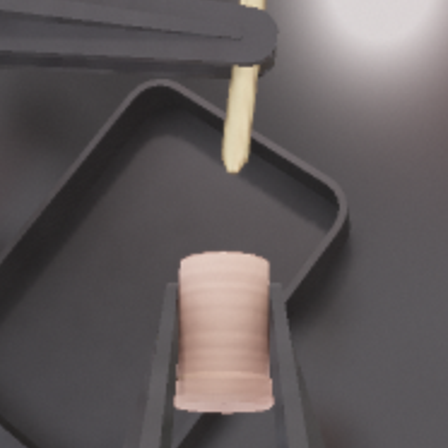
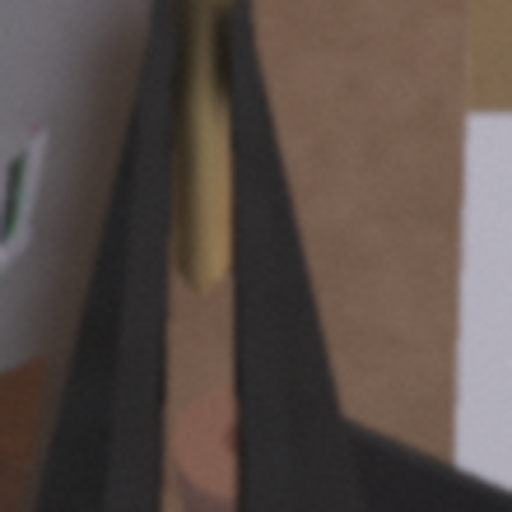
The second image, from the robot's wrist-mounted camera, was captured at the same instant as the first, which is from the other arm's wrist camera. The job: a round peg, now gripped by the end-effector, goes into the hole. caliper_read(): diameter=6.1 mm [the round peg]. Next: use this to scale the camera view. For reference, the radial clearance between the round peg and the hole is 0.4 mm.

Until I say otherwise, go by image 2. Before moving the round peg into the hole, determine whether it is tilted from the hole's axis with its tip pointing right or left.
left

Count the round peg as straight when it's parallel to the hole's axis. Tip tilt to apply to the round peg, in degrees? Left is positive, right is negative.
-6.1°

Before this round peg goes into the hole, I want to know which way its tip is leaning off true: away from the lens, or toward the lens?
Toward the lens

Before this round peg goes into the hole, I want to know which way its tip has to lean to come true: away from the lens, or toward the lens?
Away from the lens

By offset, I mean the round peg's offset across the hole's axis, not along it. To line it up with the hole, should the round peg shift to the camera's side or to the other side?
the camera's side

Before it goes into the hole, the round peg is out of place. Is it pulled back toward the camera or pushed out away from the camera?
Pushed out
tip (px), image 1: (232, 172)
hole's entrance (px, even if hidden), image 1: (224, 264)
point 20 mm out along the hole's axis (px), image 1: (225, 177)
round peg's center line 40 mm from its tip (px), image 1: (252, 9)
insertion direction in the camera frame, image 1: [-0.01, 0.96, -0.29]
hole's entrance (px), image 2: (251, 437)
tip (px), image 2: (200, 288)
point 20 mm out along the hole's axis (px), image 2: (237, 314)
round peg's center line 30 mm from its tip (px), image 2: (201, 60)
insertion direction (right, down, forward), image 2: [0.09, 0.85, 0.51]
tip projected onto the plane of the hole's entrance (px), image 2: (218, 429)
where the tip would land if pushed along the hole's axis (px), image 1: (232, 269)

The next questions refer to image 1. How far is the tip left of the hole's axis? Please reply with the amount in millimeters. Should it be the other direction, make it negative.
-1.6
